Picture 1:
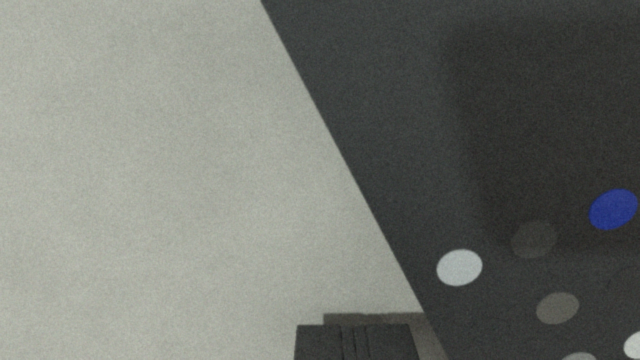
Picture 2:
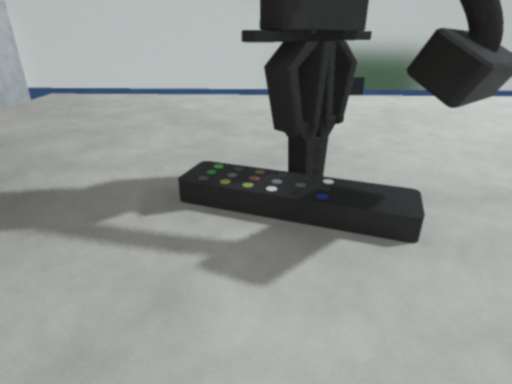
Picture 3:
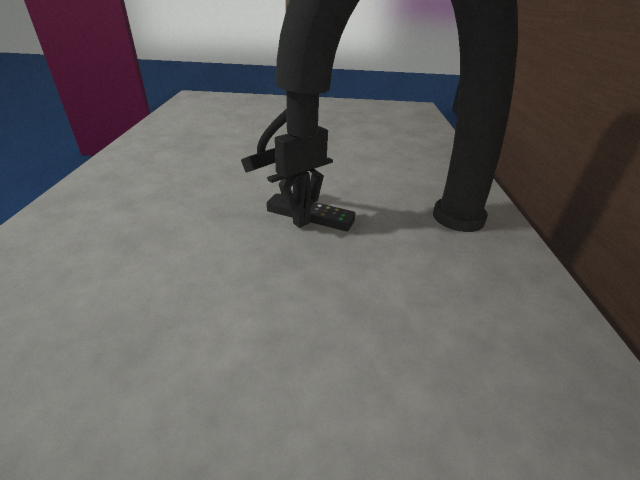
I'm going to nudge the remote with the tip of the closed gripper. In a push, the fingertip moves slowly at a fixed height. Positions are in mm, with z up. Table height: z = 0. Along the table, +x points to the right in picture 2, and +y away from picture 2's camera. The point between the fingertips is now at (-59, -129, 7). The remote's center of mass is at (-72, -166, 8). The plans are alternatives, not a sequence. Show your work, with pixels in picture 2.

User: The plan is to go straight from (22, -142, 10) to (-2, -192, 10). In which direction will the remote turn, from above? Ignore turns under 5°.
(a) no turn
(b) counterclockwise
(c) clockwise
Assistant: Center of mass: (293, 195)
Path: (419, 179) to (415, 212)
Looking along the push, its line passes 74 mm left of the center of mass.
Pushing on the left turns it clockwise.
Answer: c

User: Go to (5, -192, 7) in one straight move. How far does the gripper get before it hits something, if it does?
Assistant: Path of the gripper's tip: (305, 176) to (427, 218)
Height above the table: 7 mm to 7 mm
After 12 mm, a finger hits the remote at (318, 175).
Answer: About 12 mm

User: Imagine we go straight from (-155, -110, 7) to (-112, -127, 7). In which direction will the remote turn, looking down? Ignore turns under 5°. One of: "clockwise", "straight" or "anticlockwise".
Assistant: Center of mass: (293, 195)
Path: (184, 165) to (235, 174)
Looking along the push, its line passes 21 mm left of the center of mass.
The fingertip meets that side 61° from head-on, so it slides along it, and the force ends up near the center of mass.
Answer: straight

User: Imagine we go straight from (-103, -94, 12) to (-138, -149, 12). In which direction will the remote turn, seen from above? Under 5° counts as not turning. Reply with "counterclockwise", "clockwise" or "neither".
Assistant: Center of mass: (293, 195)
Path: (248, 154) to (197, 179)
Looking along the push, its line passes 65 mm right of the center of mass.
Pushing on the right turns it counterclockwise.
Answer: counterclockwise

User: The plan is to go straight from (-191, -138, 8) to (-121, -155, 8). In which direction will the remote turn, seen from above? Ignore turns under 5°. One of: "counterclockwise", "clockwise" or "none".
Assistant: Center of mass: (293, 195)
Path: (127, 178) to (221, 189)
Looking along the push, its line passes 1 mm right of the center of mass.
That leaves almost no lever to turn it.
Answer: none

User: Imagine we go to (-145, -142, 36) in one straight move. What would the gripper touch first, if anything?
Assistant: Path of the gripper's tip: (305, 176) to (186, 143)
Height above the table: 7 mm to 36 mm
After 12 mm, a finger hits the remote at (290, 172).
Answer: The remote

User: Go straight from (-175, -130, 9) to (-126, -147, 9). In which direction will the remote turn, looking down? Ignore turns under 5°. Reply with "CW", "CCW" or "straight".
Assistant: Center of mass: (293, 195)
Path: (152, 172) to (214, 182)
Looking along the push, its line passes 1 mm right of the center of mass.
That leaves almost no lever to turn it.
Answer: straight
